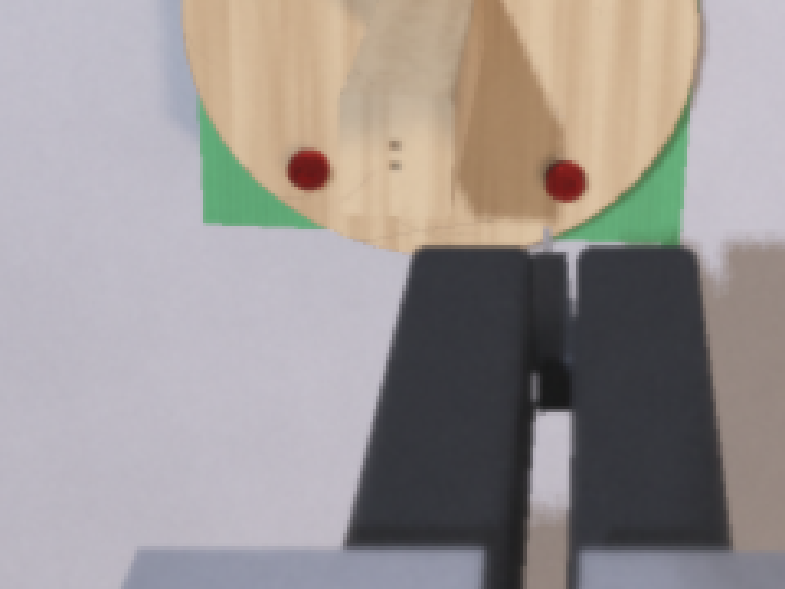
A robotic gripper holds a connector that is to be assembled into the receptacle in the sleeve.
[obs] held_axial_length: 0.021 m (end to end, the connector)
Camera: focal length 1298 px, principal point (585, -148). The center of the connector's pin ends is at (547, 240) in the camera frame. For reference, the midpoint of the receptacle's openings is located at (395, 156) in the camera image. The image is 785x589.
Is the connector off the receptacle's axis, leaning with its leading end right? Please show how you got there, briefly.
Leading end at (547, 240)
20 mm back along its center line: (556, 376)
If it were straight, that would be at (538, 371)
The difference has a component of 19.3 px right
At about 11.23 px/mm, that's 19.3 / 11.23 = 1.7 mm
Its rear end leans asin(1.7 / 20) = 5° that way, so its leading end points left
Answer: No
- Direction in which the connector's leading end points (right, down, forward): [-0.07, -0.32, 0.94]
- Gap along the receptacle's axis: 11.4 mm
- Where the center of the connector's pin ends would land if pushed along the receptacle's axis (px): (551, 181)
